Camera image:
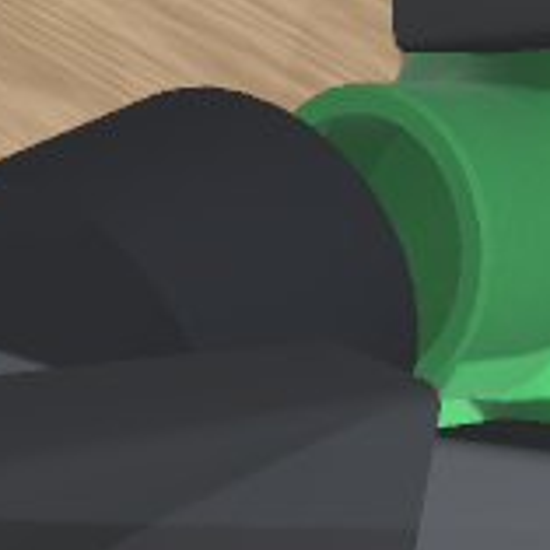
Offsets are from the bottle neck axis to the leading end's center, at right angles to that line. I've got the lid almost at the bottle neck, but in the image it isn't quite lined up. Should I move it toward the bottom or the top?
top

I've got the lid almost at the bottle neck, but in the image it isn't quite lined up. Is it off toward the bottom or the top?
bottom

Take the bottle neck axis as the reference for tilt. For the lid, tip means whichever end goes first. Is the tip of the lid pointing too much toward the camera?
No

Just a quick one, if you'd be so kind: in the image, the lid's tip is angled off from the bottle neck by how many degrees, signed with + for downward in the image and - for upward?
-16°

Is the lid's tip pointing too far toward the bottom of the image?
No
